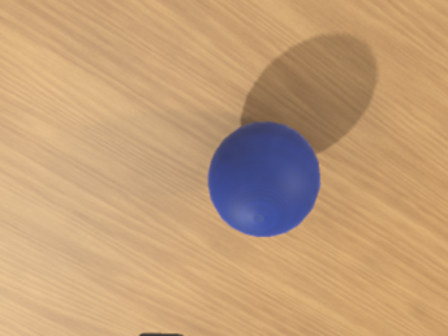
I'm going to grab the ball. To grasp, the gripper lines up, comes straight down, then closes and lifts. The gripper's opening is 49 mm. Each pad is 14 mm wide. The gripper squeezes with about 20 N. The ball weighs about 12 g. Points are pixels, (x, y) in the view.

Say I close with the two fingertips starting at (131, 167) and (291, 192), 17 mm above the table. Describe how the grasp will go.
A finger hits the ball on the way in.
